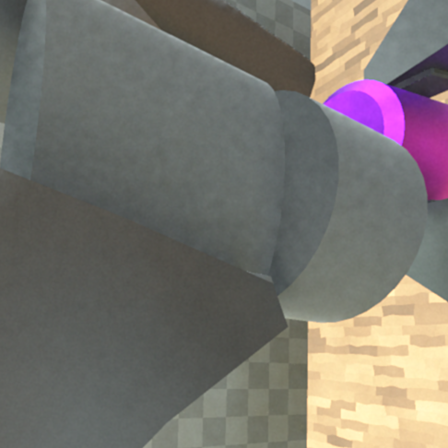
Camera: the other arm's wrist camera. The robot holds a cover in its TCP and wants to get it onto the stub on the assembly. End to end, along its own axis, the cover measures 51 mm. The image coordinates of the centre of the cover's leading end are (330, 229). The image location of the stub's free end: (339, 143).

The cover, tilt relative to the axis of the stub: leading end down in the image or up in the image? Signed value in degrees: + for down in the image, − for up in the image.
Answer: 8

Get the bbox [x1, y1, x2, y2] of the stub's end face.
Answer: [301, 90, 383, 193]

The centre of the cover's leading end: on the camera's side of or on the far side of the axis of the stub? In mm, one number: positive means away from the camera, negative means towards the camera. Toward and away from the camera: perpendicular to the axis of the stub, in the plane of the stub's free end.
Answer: -8.1

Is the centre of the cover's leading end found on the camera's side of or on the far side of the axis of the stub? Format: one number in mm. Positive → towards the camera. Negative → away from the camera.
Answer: 8.1

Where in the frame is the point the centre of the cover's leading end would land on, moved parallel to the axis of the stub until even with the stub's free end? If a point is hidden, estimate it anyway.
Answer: (355, 231)

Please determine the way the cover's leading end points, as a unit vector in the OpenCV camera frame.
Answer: [0.85, 0.10, 0.51]
